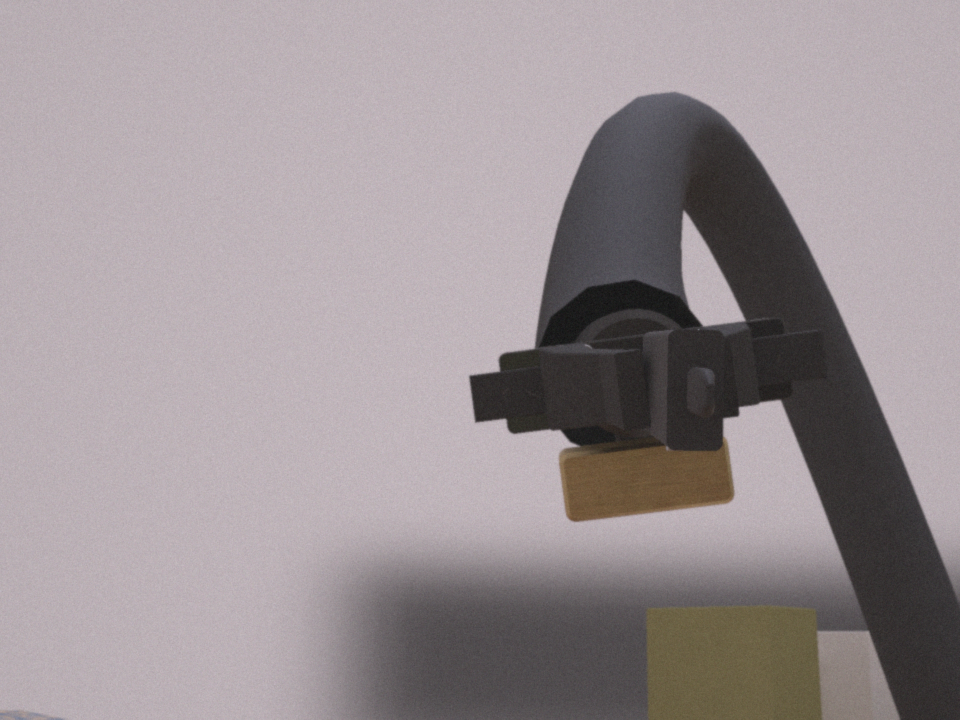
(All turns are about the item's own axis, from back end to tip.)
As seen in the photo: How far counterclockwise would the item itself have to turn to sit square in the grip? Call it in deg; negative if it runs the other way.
8

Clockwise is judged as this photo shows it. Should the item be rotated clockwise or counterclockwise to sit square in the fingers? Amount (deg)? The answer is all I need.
counterclockwise, 8 degrees

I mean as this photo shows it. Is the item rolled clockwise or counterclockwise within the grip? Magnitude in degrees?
clockwise, 8 degrees

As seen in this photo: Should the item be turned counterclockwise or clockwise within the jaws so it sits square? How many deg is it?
counterclockwise, 8 degrees
